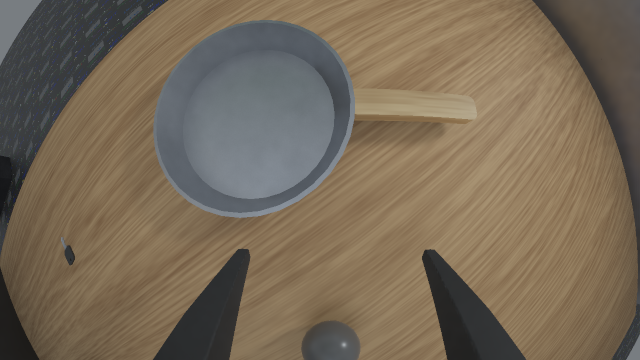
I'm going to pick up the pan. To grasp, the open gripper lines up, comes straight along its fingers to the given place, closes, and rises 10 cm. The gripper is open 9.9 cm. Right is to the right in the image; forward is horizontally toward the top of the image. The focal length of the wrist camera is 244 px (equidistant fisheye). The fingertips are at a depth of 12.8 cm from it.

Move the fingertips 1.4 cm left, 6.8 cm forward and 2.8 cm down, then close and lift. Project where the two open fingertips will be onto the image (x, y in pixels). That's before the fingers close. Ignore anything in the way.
(243, 145) and (386, 146)

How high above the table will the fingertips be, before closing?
4.1 cm

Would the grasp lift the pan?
No
